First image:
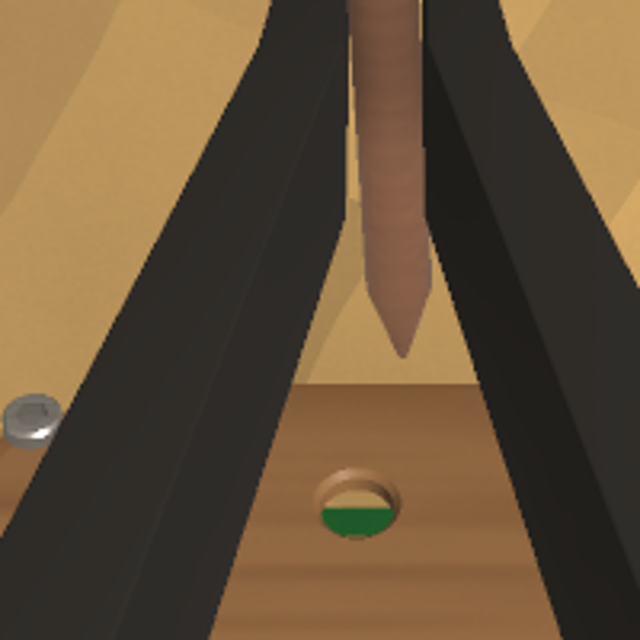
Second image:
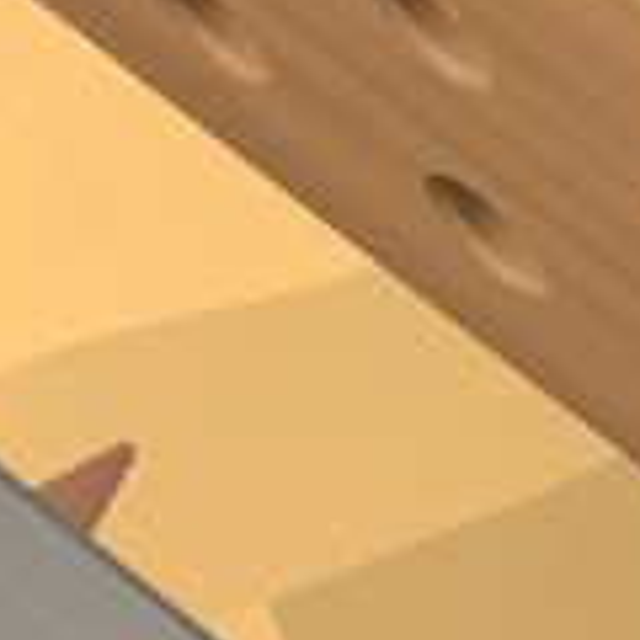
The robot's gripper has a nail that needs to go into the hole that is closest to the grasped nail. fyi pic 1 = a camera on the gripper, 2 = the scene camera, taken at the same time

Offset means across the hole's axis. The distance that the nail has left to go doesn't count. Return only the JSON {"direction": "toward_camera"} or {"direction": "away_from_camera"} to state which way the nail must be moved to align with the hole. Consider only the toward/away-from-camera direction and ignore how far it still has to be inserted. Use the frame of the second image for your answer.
{"direction": "toward_camera"}

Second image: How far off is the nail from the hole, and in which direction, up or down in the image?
4.4 mm up

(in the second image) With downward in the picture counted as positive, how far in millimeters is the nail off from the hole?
-4.4 mm

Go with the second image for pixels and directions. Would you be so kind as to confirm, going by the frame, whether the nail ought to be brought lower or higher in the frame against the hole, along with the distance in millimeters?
Lower, 4.4 mm
